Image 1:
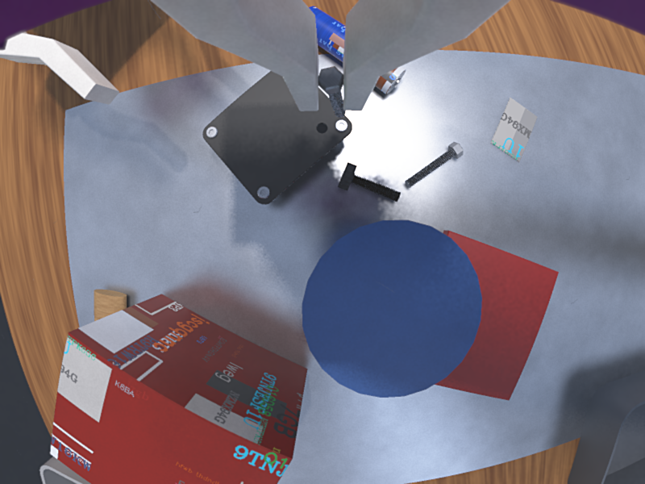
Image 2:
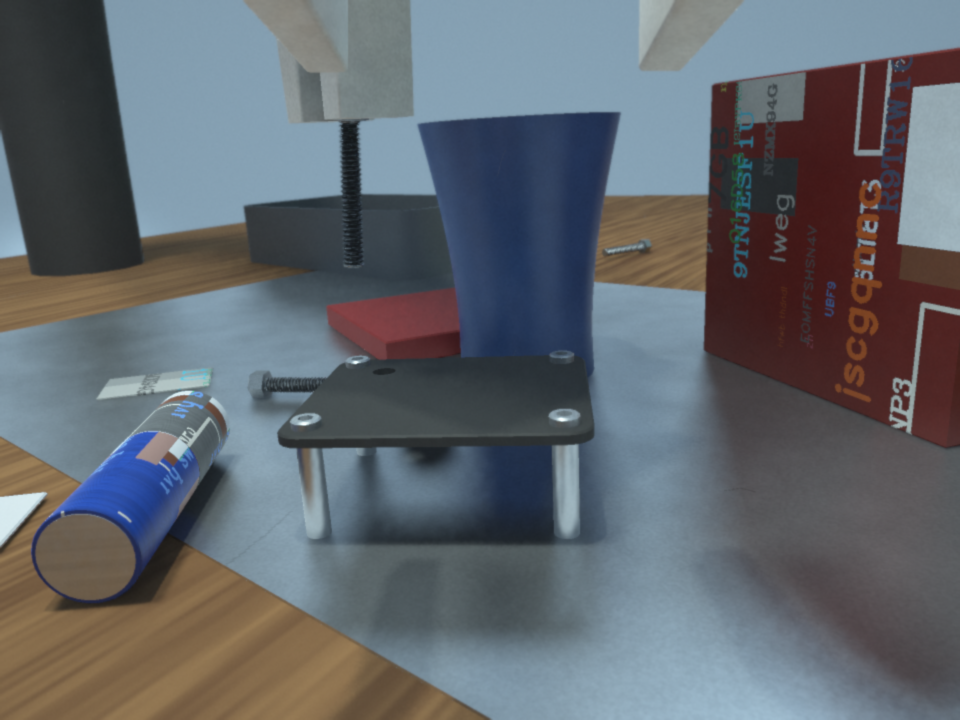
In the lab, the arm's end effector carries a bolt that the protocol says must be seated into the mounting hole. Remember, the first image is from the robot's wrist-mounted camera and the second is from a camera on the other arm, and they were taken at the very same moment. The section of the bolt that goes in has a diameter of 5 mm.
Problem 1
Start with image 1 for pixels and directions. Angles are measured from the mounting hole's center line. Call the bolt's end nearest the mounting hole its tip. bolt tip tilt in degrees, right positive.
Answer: 6

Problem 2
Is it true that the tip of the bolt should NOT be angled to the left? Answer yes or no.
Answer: no

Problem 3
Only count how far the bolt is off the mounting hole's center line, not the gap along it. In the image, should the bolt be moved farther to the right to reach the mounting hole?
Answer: No

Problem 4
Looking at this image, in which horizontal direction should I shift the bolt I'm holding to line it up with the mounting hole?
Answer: To the left.

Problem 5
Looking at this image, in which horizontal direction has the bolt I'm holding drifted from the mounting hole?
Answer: To the right.
